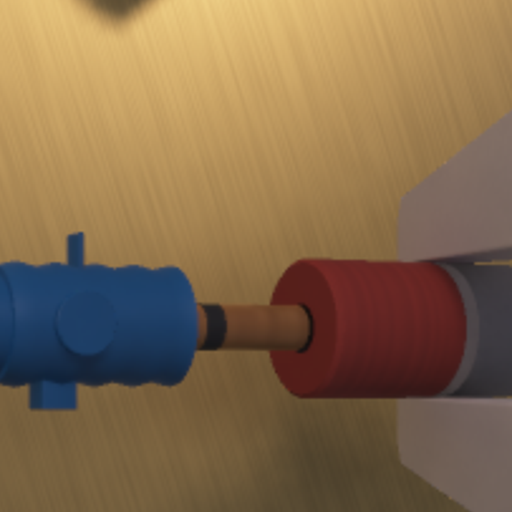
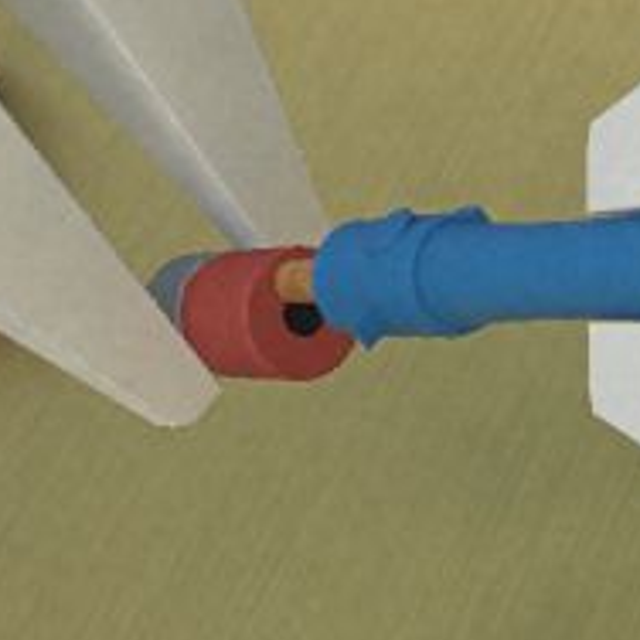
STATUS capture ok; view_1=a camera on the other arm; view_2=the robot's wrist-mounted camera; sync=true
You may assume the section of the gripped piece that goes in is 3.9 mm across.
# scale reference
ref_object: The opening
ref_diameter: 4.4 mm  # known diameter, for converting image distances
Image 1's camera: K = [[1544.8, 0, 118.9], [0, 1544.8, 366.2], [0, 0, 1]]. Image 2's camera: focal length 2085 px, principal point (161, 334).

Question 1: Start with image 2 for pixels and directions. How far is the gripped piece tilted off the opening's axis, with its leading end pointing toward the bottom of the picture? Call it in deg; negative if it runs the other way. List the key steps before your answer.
Leading end at (293, 281)
30 mm back along its center line: (479, 273)
If it were straight, that would be at (479, 273)
The difference has a component of 0.0 px toward the bottom of the picture
At about 13.02 px/mm, that's 0.0 / 13.02 = 0.0 mm
Its rear end leans asin(0.0 / 30) = 0° that way
=> 0
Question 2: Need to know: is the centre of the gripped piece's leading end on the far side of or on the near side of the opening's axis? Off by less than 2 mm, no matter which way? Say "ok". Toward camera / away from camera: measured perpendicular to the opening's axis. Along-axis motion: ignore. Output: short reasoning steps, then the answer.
Image 2: leading end at (293, 281), opening at (304, 313)
Image 1: leading end at (297, 327), opening at (300, 328)
Let g be the gap along the axis, d the offset away from image 2's camera, and s the offset downward in image 2
s ≈ -2.9 mm
In image 2 it looks -0.9 mm out along the axis: 0.48 g + 0.88 d + 0.01 s = -0.9
In image 1 it looks 0.3 mm out along the axis: 0.85 g + 0.34 d + 0.41 s = 0.3
Solving: g = 2.7 mm, d = -2.5 mm
=> near side
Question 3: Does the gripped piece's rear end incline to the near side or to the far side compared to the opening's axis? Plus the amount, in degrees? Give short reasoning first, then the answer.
If it were straight, the gripped piece would be seen about 28° from end-on
It's seen about 28° from end-on
Its rear end leans 28 - 28 = 0°
=> 0 degrees
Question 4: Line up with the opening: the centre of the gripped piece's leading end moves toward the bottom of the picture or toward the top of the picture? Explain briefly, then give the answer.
Leading end at (293, 281), opening at (304, 313)
Gap along the axis ≈ 2.7 mm
Pushed straight in, it lands at (279, 282)
Its miss has a component of 31.7 px toward the top of the picture
Scale that way ≈ 10.95 px/mm
Offset = 31.7 / 10.95 = 2.9 mm
=> down
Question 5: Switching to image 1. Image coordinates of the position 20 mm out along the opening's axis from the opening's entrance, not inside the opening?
(94, 325)
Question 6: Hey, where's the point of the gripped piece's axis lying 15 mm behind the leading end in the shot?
(139, 325)
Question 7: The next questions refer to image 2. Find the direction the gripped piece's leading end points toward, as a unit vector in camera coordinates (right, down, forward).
[-0.42, 0.00, 0.91]
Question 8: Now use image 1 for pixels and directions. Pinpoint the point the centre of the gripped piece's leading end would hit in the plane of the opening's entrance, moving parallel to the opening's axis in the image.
(324, 328)
